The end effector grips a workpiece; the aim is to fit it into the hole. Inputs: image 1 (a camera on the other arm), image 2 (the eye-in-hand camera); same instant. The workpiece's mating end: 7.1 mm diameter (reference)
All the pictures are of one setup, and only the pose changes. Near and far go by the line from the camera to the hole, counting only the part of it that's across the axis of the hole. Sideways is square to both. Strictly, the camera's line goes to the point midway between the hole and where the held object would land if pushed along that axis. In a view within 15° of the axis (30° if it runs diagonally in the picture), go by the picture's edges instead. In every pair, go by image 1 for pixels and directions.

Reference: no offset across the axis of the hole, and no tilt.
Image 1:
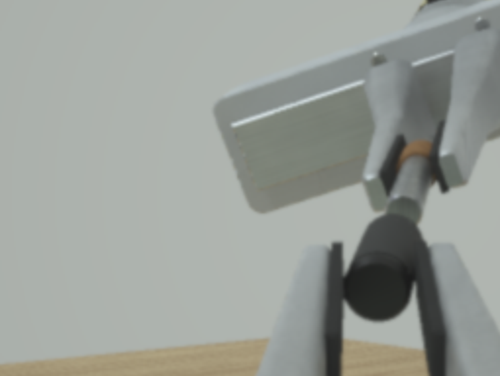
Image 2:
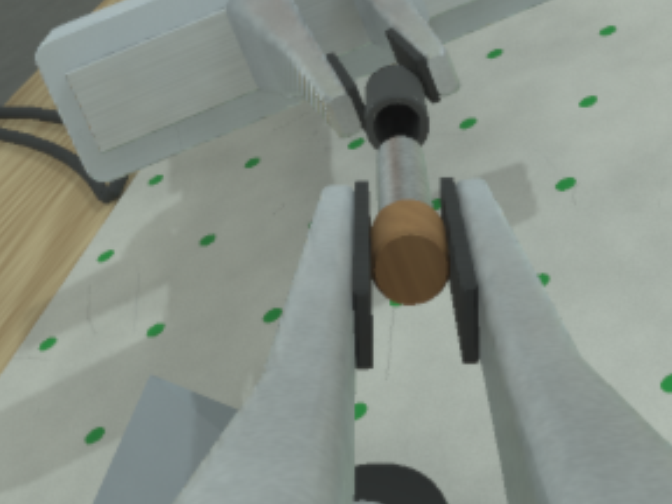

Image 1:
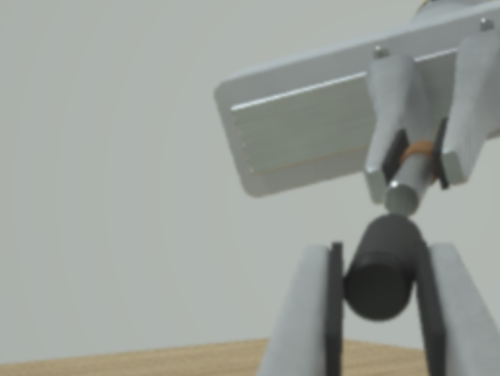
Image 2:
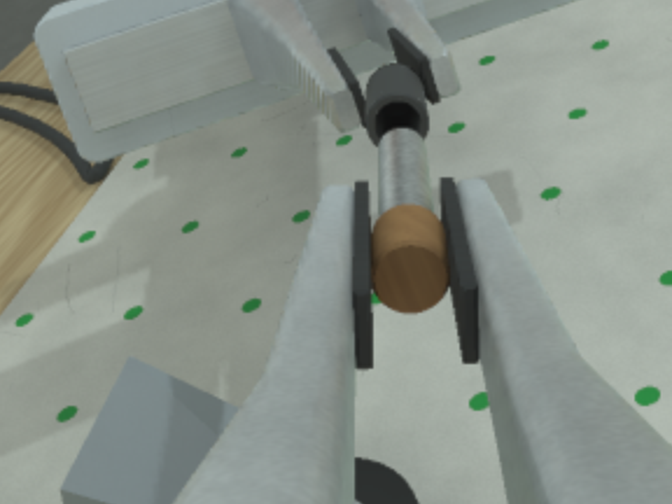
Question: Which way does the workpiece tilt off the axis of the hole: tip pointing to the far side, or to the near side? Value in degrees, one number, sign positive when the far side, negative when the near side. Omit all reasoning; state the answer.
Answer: -2
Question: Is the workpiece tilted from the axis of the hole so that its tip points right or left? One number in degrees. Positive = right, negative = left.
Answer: -2
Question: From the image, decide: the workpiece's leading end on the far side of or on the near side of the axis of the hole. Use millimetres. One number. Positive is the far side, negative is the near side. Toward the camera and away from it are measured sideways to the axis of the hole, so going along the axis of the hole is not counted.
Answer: -1
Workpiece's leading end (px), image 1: (401, 200)
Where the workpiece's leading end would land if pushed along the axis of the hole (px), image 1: (389, 233)

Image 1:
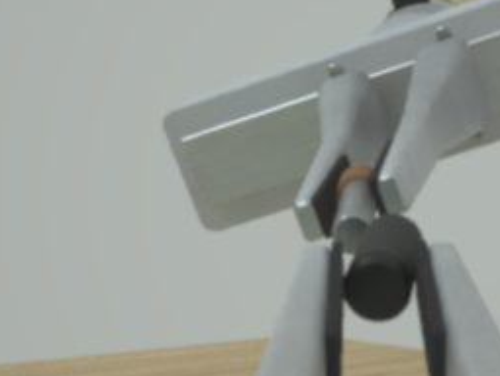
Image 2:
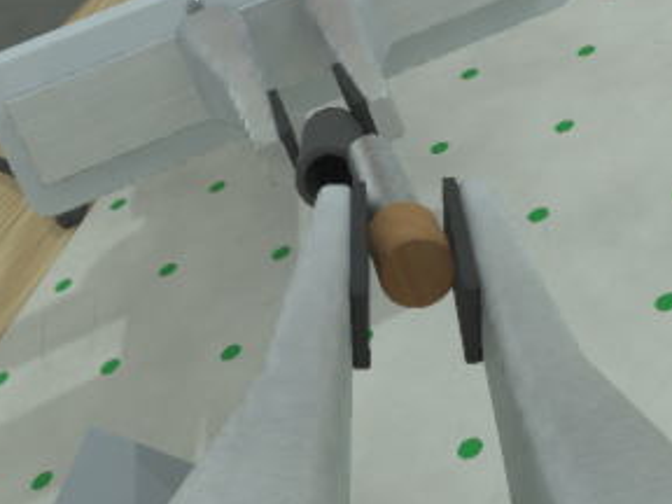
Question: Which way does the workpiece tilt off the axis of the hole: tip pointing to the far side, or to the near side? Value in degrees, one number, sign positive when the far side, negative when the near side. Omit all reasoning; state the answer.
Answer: -5
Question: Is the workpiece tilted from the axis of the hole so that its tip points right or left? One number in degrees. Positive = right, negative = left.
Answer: +4
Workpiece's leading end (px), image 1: (352, 235)
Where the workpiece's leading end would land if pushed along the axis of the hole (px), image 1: (352, 236)

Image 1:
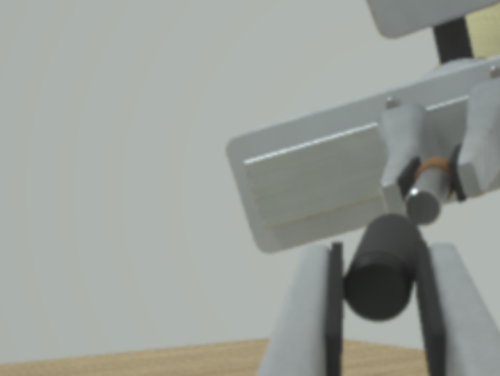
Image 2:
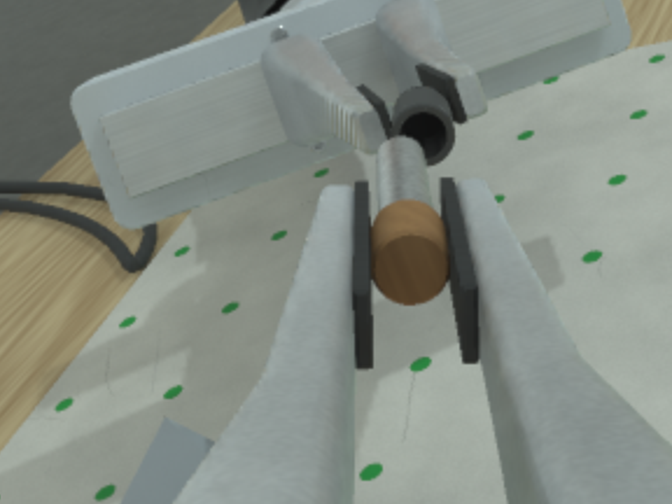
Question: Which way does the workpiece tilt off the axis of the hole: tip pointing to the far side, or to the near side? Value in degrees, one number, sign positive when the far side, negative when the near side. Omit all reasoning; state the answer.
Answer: -6
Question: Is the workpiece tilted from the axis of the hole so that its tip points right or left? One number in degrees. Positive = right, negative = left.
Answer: -2
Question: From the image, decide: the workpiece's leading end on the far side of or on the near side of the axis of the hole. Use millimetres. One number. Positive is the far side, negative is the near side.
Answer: -2
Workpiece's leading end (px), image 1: (422, 207)
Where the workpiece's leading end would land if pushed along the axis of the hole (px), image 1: (413, 238)
